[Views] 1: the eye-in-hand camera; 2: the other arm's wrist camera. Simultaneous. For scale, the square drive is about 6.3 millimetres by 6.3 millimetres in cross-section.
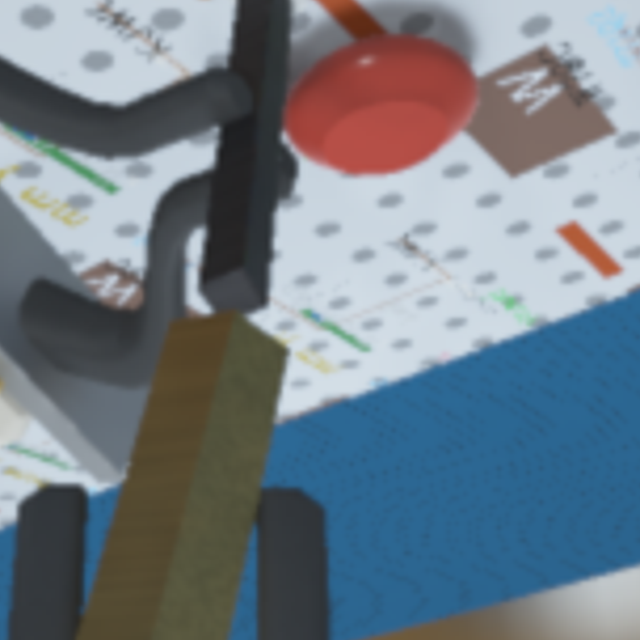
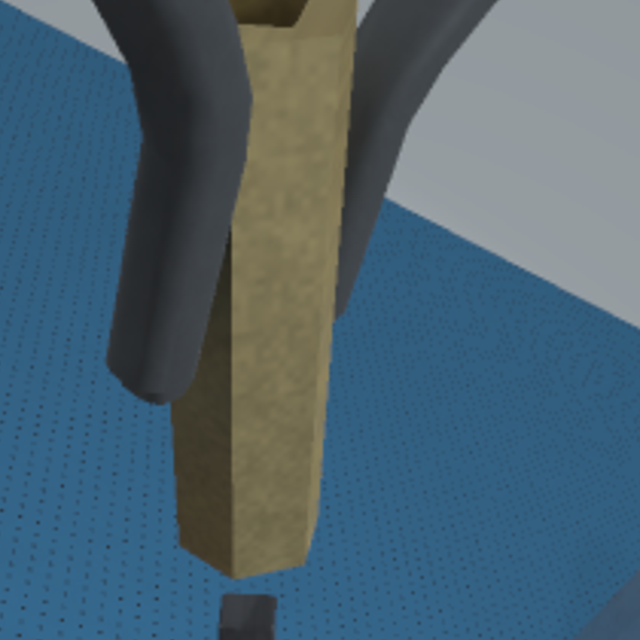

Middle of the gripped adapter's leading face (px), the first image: (225, 357)
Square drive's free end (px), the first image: (232, 299)
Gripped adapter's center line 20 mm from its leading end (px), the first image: (189, 498)
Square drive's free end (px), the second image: (248, 608)
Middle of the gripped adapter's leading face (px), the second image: (249, 533)
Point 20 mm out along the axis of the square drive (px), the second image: (251, 442)
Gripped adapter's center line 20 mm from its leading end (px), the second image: (251, 355)
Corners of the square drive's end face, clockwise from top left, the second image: (221, 590), (277, 593), (275, 627), (217, 624)
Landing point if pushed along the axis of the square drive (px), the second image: (247, 609)
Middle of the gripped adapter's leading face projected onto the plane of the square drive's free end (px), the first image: (231, 299)
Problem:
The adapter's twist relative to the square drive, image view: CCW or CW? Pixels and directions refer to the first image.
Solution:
CW
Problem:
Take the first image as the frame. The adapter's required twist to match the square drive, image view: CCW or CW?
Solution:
CCW
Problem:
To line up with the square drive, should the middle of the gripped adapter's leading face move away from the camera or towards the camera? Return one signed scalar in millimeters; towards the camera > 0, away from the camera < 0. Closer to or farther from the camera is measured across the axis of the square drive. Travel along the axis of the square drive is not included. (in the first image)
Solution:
0.0
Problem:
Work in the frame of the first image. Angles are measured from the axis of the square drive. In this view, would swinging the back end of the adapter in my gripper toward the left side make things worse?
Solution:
Yes
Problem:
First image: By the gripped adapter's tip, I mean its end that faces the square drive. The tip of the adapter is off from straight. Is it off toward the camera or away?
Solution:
toward
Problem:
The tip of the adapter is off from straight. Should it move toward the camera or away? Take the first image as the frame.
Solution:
away
